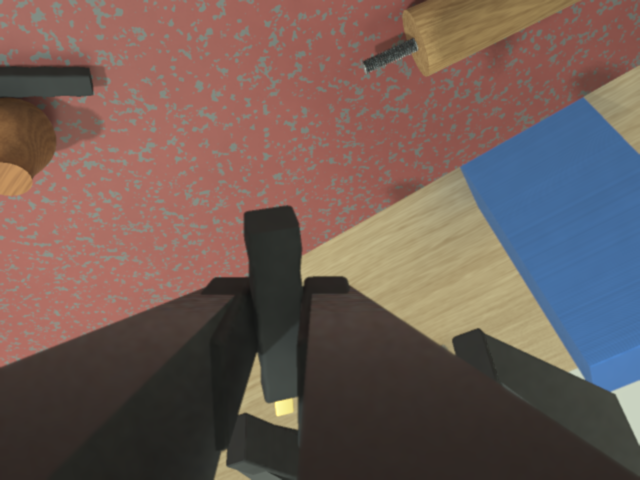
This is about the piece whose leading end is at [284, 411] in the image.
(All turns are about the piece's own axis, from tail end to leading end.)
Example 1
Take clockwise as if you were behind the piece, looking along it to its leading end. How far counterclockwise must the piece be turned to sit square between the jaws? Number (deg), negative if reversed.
-15
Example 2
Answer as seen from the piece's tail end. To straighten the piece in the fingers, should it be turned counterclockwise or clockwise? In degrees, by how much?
15° clockwise
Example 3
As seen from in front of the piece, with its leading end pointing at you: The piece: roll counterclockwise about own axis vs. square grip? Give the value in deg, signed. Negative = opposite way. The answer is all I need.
-15
